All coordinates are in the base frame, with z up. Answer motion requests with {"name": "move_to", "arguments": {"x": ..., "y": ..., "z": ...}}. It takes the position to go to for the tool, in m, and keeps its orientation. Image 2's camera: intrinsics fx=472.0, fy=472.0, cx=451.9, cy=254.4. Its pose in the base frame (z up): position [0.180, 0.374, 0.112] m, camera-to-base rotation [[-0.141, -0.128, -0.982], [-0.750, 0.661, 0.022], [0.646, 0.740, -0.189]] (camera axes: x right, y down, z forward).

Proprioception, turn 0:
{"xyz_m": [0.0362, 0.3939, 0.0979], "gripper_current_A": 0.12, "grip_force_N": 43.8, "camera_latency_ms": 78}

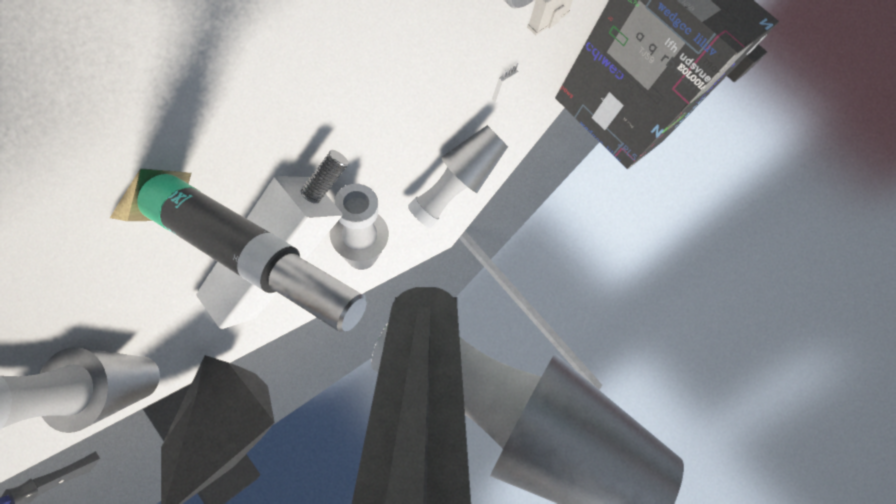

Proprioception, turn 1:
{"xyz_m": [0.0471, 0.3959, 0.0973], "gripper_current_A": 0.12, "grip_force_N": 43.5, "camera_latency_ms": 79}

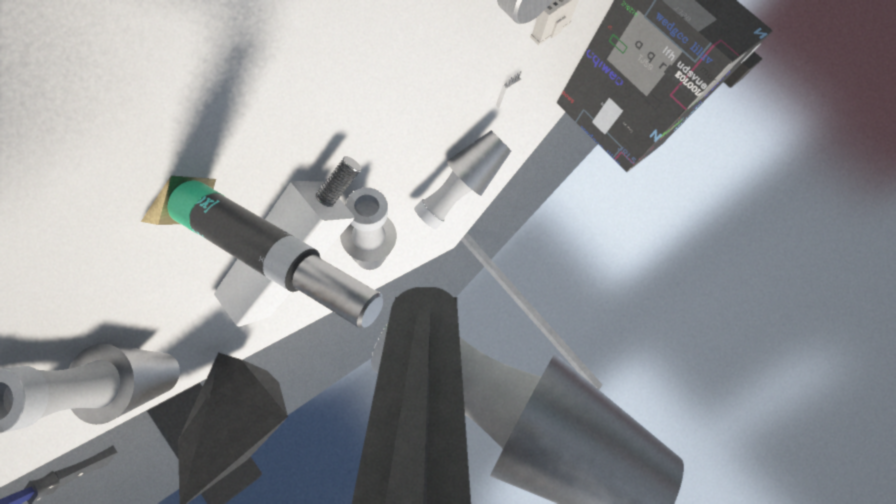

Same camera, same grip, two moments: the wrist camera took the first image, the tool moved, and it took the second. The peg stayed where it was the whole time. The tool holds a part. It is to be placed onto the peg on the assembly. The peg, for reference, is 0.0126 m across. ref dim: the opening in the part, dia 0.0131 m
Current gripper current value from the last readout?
0.12 A
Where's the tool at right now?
[0.0471, 0.3959, 0.0973]
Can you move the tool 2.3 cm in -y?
{"name": "move_to", "arguments": {"x": 0.0471, "y": 0.3729, "z": 0.0973}}
